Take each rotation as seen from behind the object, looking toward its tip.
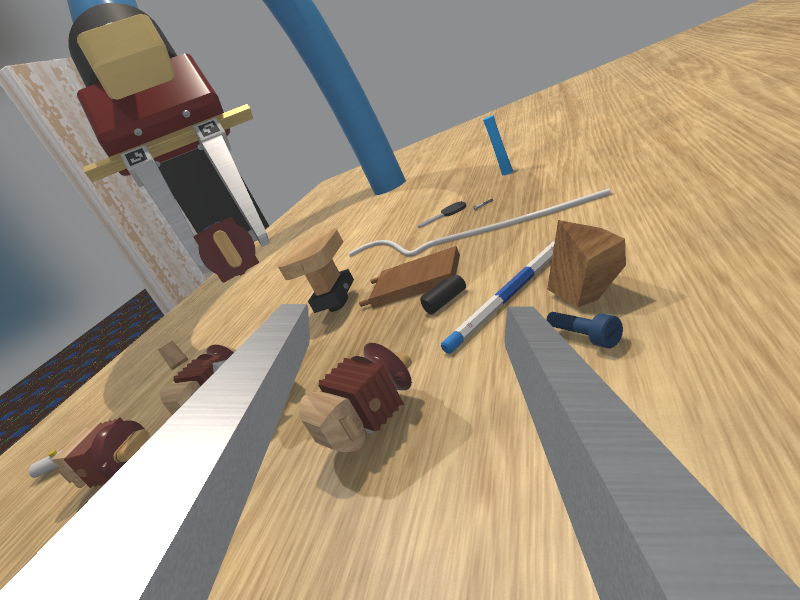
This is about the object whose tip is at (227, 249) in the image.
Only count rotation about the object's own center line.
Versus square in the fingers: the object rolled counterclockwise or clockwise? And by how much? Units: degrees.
Clockwise, 3.9°
